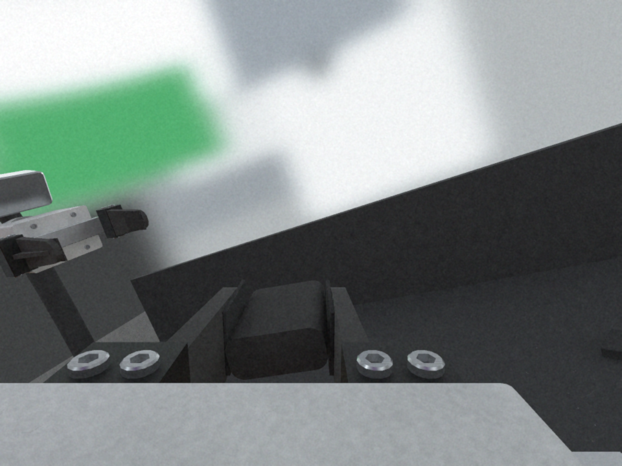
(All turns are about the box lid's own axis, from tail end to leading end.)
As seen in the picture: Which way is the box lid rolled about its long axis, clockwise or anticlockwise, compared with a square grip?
anticlockwise
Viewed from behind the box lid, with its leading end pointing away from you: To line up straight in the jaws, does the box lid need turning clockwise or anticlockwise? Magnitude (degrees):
11 degrees clockwise
